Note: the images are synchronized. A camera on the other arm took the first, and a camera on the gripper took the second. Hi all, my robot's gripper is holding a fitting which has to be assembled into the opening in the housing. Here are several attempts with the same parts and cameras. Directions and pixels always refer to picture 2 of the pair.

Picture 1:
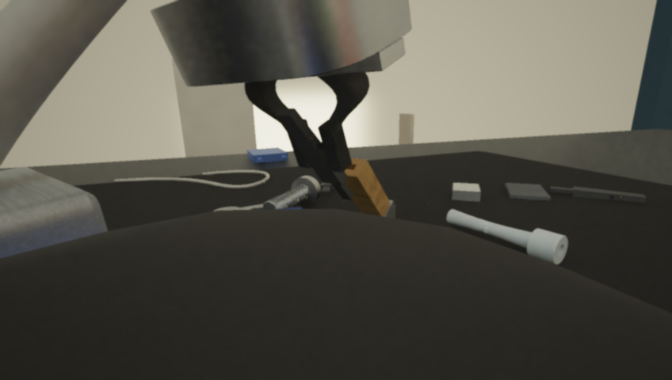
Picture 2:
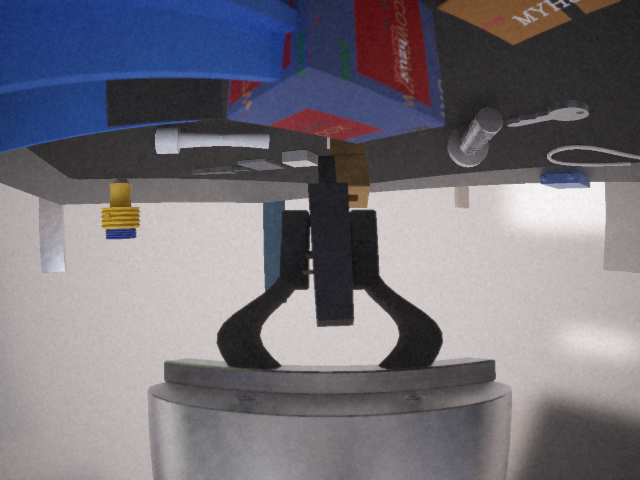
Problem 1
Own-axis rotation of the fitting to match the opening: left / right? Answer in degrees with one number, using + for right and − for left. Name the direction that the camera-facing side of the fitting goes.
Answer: 0
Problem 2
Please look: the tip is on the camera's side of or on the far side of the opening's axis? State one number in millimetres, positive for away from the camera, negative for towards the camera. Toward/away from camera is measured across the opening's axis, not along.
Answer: -20.4
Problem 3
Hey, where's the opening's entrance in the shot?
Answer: (349, 197)
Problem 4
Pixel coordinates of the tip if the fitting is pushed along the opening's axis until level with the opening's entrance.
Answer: (326, 157)
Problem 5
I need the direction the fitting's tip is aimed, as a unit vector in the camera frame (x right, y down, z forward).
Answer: [-0.03, -0.79, 0.62]

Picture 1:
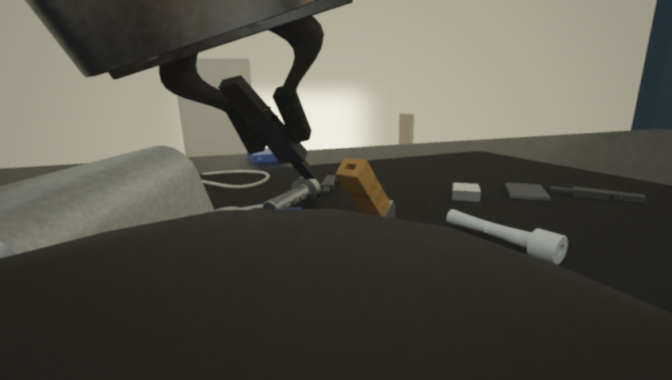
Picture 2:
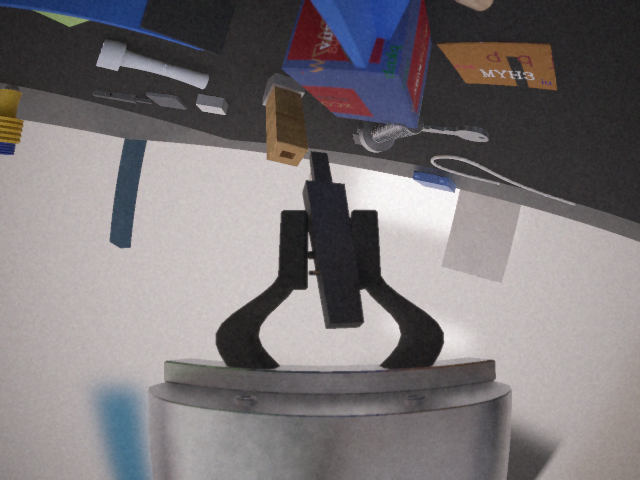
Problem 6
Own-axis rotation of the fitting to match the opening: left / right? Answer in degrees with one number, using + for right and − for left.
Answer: 13
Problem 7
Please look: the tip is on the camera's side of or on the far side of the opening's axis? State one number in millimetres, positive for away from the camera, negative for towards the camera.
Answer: -22.3
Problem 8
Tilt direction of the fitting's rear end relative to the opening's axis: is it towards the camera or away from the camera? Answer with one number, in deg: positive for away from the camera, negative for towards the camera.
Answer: -5
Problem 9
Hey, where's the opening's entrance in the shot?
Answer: (287, 155)
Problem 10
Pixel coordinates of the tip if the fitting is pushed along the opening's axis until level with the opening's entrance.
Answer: (311, 113)
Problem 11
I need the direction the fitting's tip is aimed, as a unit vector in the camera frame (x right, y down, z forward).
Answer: [-0.12, -0.82, 0.55]

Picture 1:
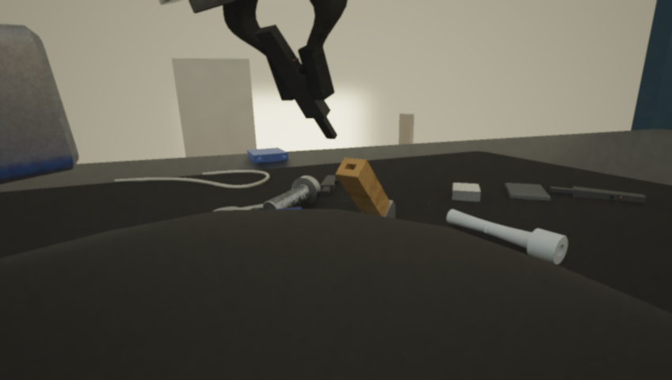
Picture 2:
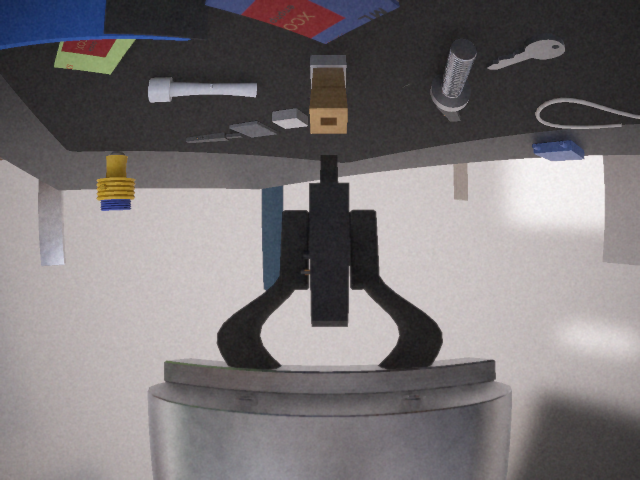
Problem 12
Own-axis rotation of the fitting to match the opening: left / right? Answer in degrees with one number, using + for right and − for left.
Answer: 0
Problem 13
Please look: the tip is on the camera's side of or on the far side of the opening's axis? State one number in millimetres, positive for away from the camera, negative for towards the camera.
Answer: 0.0
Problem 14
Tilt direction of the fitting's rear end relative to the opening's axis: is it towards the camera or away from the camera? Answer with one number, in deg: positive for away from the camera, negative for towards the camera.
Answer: 0
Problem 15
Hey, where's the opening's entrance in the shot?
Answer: (328, 121)
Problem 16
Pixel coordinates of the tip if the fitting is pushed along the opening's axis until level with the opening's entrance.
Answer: (328, 121)
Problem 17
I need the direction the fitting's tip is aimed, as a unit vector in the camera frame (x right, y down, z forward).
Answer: [0.00, -0.80, 0.60]
